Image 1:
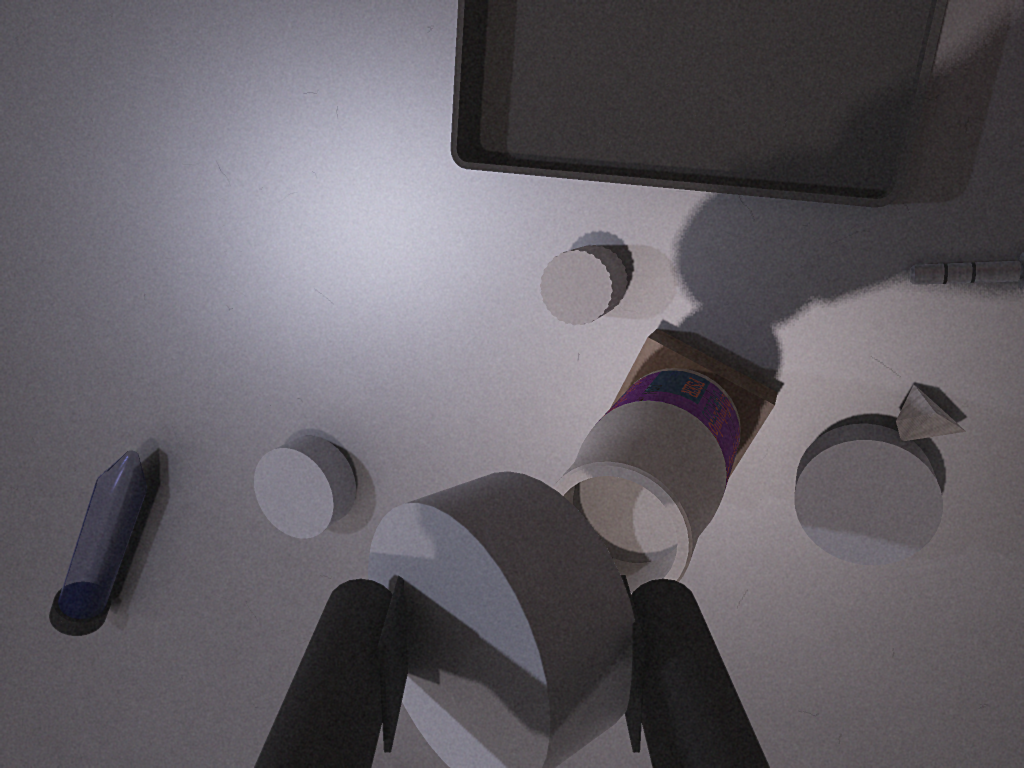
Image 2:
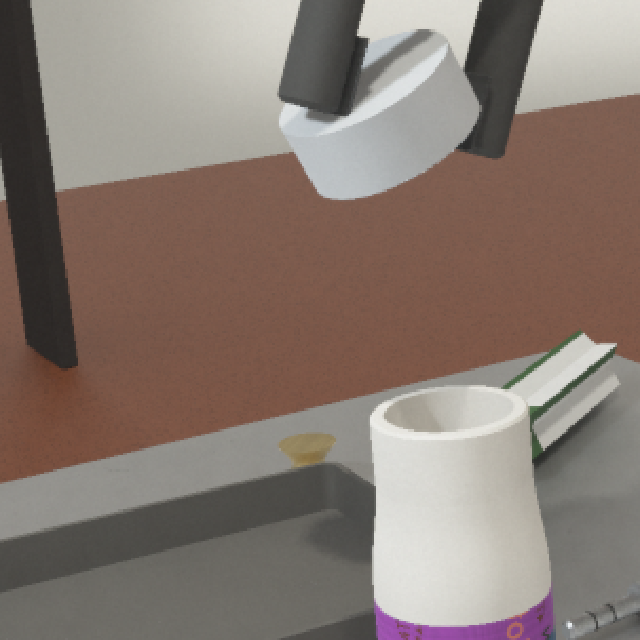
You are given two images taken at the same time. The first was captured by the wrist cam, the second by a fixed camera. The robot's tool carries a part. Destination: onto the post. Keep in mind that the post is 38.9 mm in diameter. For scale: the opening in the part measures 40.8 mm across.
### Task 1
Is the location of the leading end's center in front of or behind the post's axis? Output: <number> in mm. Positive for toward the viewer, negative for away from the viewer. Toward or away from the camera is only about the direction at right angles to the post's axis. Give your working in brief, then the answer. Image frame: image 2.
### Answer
Image 2: leading end at (397, 144), post at (449, 410)
Image 1: leading end at (534, 601), post at (613, 535)
Let g be the gap along the axis, d the offset away from image 2's camera, and s the offset to the right in image 2
s ≈ -7.4 mm
In image 2 it looks 65.1 mm out along the axis: 0.95 g + 0.32 d = 65.1
In image 1 it looks 16.2 mm out along the axis: 0.5 g - 0.86 d + 0.08 s = 16.2
Solving: g = 62.8 mm, d = 17.0 mm
So: -17.0

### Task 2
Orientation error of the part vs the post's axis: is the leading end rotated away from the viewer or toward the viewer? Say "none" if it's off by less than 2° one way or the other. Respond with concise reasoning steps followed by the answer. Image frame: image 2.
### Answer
If it were straight, the part would be seen about 80° from end-on
It's seen about 67° from end-on
Its back end leans 80 - 67 = 13° toward the viewer, so its leading end points away from the viewer
So: Away
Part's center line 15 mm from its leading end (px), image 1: (463, 637)
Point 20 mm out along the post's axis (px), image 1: (591, 573)
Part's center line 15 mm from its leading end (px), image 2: (369, 93)
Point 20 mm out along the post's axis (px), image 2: (442, 331)
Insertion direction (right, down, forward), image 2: [0.07, 0.96, 0.27]
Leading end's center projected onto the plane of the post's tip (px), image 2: (417, 391)
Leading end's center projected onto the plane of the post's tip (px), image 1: (624, 469)
